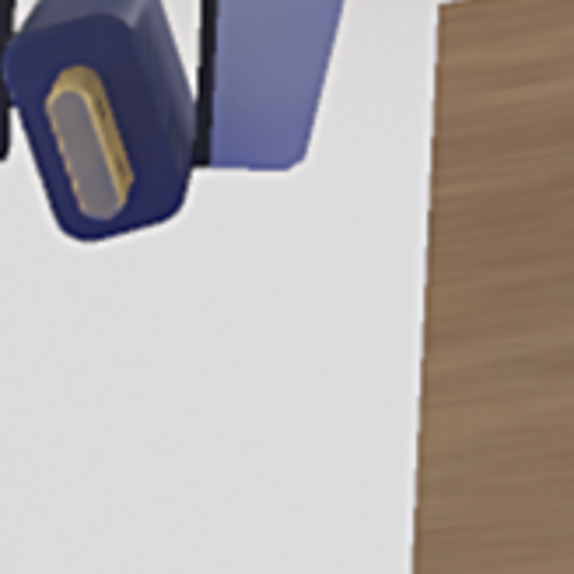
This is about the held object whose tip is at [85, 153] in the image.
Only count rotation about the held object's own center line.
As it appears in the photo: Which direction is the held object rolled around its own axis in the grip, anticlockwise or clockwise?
anticlockwise
